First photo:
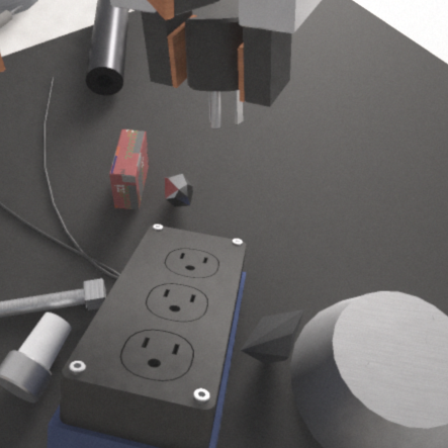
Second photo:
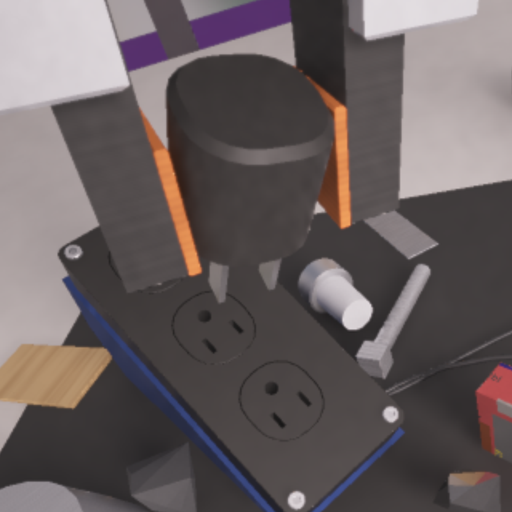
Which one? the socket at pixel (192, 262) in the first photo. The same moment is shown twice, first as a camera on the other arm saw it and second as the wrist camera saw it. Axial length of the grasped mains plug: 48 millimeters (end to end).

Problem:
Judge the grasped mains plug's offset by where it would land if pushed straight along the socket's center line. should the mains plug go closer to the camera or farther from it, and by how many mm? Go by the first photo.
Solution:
farther from the camera, 14.3 mm

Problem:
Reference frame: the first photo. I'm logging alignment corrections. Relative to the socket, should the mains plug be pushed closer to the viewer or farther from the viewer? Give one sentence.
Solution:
It should be pushed farther from the viewer.

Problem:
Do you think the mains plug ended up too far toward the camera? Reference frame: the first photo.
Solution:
Yes

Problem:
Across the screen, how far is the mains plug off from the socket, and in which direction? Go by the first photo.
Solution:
5.8 mm to the right

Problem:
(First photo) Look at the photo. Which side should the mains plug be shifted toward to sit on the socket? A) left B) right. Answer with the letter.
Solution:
A

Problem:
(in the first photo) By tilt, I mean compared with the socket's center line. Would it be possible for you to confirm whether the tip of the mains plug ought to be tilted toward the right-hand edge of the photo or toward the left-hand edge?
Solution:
It ought to be tilted toward the left-hand edge.

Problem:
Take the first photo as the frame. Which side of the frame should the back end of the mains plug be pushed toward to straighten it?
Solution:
Right

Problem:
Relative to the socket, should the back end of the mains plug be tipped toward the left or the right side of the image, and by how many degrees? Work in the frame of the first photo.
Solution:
Toward the right side, 9 degrees
